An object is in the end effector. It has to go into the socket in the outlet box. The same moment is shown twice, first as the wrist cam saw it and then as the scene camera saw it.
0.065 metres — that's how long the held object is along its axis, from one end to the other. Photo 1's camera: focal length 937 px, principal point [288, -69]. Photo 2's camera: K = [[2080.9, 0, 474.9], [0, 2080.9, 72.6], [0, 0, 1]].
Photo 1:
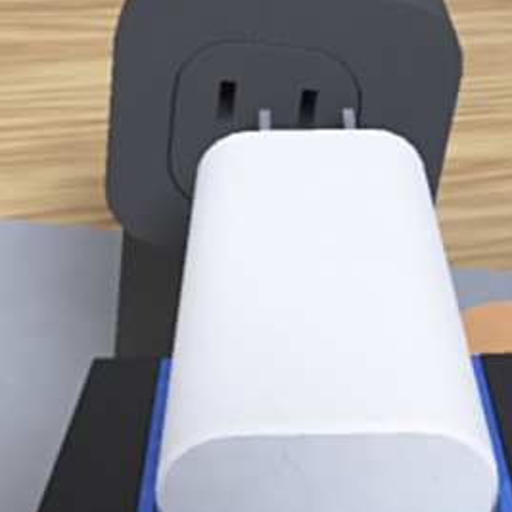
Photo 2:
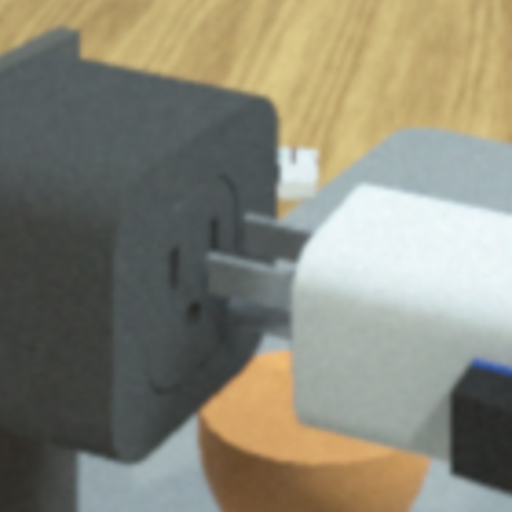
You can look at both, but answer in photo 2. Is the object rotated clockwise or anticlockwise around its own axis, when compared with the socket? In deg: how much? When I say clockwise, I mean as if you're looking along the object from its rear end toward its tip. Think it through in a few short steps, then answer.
Across its tip, its midline runs from [225, 235] to [229, 322]
Matched to the socket, that would run from [229, 232] to [226, 325]
So it's rolled about 8° anticlockwise
Answer: 8 degrees anticlockwise
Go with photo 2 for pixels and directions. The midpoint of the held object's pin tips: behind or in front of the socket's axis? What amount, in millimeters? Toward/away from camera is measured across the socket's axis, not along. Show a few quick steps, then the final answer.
Photo 2: tip at [227, 279], socket at [193, 284]
Photo 1: tip at [306, 154], socket at [263, 133]
Let g be the gap along the axis, d the offset away from photo 2's camera, and s the offset downward in photo 2
s ≈ -2.1 mm
In photo 2 it looks 5.0 mm out along the axis: 0.91 g + 0.42 d = 5.0
In photo 1 it looks 6.9 mm across the axis (right is positive): 0.84 d - 0.55 s = 6.9
Solving: g = 2.3 mm, d = 6.8 mm
Answer: 6.8 mm behind
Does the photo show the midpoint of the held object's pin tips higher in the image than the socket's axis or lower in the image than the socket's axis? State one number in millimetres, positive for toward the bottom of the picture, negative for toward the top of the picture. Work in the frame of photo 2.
-2.1
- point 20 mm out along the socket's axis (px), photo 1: [260, 214]
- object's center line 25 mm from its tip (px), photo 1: [312, 264]
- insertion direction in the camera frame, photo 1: [-0.01, -0.36, 0.93]
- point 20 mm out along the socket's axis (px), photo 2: [309, 312]
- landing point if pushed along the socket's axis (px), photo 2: [214, 276]
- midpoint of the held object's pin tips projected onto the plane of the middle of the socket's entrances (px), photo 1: [306, 145]
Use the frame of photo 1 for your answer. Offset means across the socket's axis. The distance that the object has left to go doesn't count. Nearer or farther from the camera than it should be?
farther
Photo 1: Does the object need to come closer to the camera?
Yes.
